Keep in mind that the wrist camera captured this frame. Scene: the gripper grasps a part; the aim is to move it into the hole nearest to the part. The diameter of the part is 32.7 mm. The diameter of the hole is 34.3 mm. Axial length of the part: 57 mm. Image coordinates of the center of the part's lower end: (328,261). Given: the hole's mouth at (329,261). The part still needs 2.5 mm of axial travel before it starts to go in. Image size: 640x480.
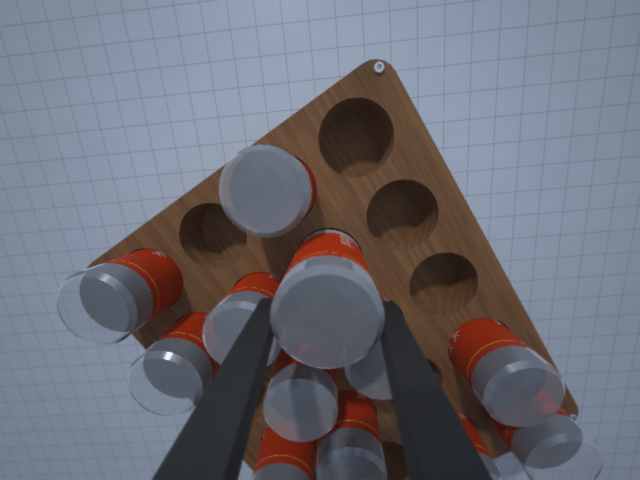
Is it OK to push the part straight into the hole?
Not yet. Shift the part 1 mm farther from the camera. Then slide it straight in.
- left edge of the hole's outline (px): (295,260)
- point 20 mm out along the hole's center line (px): (328,275)
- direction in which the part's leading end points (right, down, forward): [0.03, -0.22, 0.98]
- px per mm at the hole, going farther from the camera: 1.9
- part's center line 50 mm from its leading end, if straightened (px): (327,310)
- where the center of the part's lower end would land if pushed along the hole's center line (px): (328,259)
